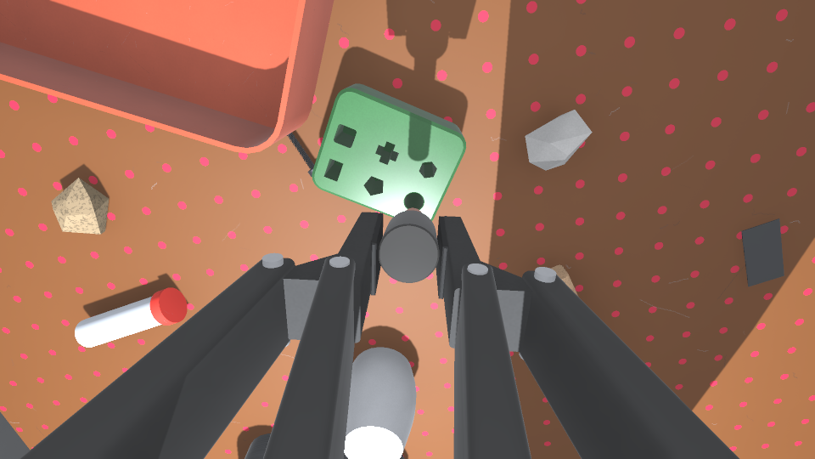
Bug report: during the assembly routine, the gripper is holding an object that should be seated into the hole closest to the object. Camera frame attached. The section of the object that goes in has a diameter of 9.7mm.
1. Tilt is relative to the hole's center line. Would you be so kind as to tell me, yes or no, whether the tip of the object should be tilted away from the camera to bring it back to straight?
No
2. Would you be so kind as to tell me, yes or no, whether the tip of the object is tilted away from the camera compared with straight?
Yes
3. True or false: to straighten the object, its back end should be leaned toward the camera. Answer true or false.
false
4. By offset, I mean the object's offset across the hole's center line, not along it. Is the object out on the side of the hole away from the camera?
No
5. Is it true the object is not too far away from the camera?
Yes
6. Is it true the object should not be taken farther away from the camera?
No
